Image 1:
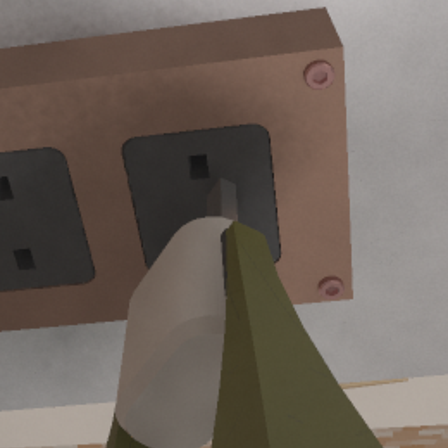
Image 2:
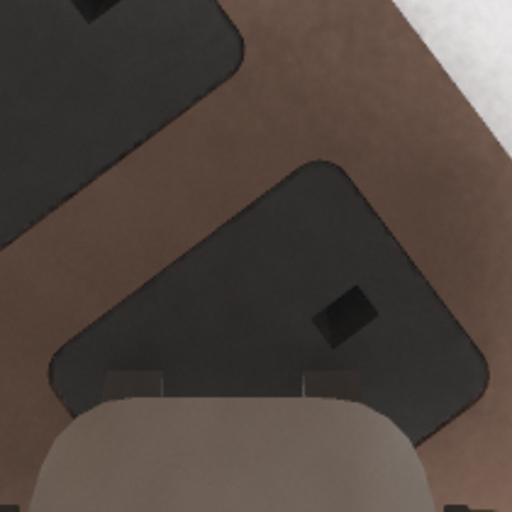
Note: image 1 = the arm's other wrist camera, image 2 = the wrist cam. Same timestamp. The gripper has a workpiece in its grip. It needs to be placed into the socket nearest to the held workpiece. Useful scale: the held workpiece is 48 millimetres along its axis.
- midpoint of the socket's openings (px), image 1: (204, 205)
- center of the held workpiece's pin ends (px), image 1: (197, 221)
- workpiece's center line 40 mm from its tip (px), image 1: (194, 359)
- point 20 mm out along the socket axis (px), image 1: (206, 265)
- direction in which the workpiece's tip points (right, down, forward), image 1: [0.05, -0.45, 0.89]
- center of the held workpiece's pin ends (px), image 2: (233, 386)
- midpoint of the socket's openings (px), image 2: (268, 374)
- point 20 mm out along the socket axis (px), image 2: (275, 499)
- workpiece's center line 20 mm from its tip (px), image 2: (232, 508)
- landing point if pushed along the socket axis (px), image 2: (233, 378)
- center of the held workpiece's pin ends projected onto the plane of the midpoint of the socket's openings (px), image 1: (197, 217)
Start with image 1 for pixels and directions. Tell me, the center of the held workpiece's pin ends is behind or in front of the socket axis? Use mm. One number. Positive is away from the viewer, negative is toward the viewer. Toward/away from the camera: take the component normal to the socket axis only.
+3.7
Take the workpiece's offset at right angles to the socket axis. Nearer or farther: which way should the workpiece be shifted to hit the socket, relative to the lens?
Nearer
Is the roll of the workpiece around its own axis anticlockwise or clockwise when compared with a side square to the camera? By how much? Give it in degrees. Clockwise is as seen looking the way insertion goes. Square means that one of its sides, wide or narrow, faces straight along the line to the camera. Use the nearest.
clockwise, 28°
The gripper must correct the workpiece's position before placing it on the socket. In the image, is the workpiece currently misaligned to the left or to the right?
To the left
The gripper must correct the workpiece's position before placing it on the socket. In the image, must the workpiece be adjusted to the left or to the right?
To the right
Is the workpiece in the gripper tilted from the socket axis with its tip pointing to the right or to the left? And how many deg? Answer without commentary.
right, 2°
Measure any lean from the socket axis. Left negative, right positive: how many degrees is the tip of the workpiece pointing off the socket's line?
2°
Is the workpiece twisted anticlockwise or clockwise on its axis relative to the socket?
clockwise
